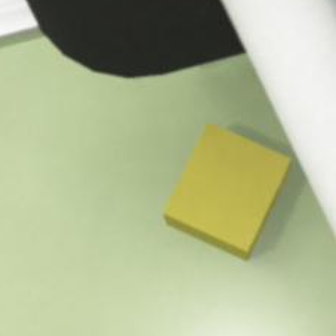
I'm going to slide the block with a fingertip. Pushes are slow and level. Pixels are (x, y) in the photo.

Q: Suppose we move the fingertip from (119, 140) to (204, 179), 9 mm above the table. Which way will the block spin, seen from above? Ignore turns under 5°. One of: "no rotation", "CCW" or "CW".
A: no rotation

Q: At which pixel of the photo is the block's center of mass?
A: (227, 192)

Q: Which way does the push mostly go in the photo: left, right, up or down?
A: right
